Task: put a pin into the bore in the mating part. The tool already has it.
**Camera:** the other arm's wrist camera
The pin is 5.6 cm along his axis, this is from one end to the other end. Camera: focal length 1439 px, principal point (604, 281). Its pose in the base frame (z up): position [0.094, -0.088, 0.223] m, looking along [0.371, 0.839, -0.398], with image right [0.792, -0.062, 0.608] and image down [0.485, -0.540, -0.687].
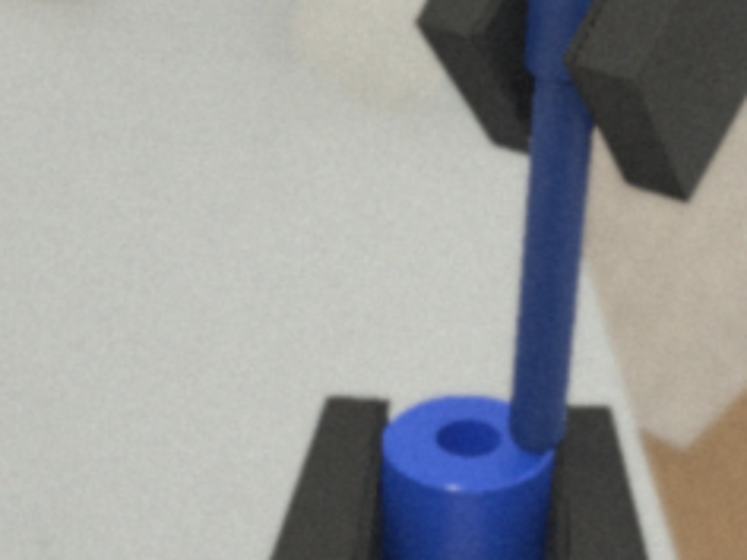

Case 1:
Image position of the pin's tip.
(534, 449)
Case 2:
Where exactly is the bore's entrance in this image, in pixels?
(468, 438)
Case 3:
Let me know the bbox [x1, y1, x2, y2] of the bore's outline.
[435, 419, 501, 457]
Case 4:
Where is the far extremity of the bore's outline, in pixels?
(470, 419)
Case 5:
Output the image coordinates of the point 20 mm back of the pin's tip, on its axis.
(550, 266)
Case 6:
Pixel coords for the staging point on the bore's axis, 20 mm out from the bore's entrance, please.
(476, 257)
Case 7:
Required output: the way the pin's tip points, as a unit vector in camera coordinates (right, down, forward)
[-0.10, 0.89, 0.44]
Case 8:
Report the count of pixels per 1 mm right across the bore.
10.2
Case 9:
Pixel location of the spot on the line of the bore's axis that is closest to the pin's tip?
(468, 436)
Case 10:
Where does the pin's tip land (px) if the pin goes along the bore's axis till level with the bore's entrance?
(534, 450)
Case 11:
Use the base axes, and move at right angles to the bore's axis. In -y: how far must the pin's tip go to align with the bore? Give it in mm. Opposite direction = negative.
-1.9
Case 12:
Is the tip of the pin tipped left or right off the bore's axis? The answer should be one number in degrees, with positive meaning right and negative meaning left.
-1.0
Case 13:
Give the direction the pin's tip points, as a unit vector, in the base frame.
[0.52, -0.11, -0.85]
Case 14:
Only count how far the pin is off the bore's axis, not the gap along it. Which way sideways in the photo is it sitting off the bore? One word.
right
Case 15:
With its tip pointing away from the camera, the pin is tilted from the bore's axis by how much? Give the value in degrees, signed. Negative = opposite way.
-1.2
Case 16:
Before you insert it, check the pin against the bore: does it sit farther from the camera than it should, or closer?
Closer
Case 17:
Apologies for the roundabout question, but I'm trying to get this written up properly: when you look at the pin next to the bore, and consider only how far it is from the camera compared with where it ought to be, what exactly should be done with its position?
Move it farther from the camera
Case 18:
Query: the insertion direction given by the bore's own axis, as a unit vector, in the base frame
[0.54, -0.09, -0.84]
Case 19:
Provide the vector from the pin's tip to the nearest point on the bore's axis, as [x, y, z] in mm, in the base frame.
[-5.4, 1.9, -3.6]
